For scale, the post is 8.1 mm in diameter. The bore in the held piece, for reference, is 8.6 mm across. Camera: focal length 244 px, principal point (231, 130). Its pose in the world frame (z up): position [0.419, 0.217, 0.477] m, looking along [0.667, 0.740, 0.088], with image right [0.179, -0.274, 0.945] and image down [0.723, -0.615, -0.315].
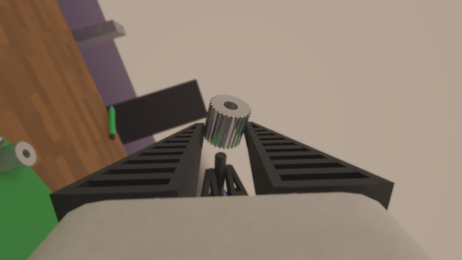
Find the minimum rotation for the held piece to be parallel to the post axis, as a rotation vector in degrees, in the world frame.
[0, -10, -1]

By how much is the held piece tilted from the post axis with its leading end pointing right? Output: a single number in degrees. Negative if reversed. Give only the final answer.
-10.2

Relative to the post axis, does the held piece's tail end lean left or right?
Right

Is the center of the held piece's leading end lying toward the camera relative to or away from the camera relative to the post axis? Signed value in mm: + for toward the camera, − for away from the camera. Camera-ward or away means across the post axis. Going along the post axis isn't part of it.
+1.8

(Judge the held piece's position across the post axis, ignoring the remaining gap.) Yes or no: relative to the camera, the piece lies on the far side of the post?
No

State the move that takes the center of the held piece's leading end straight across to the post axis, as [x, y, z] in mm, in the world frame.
[0.1, 1.7, 0.4]

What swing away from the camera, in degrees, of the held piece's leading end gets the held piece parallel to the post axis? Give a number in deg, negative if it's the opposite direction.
+1.6

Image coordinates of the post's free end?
(220, 154)

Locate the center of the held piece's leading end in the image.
(222, 136)

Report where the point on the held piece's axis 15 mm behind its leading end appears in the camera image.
(227, 116)

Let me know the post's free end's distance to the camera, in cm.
16.6 cm

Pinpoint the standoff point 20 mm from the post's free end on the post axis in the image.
(222, 132)

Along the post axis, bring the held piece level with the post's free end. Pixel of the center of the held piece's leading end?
(220, 156)

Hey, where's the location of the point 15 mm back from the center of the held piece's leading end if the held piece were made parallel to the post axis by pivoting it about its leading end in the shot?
(223, 116)
